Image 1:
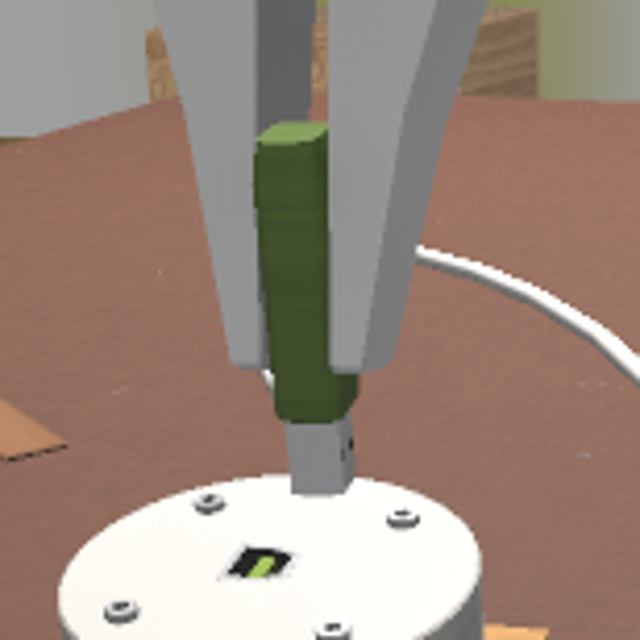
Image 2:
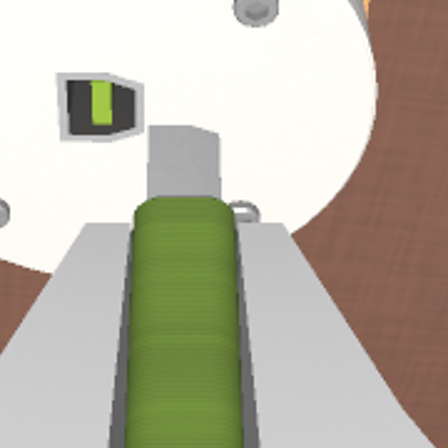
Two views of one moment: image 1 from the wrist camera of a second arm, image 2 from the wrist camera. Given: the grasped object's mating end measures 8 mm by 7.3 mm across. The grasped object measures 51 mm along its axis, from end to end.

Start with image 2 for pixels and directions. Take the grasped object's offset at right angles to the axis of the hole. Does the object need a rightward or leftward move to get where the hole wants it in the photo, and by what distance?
Leftward, 9 mm
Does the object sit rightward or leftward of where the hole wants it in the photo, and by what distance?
Rightward, 9 mm
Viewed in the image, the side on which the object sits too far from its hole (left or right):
Right
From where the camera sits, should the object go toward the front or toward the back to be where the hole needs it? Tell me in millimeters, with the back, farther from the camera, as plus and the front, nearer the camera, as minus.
+5 mm
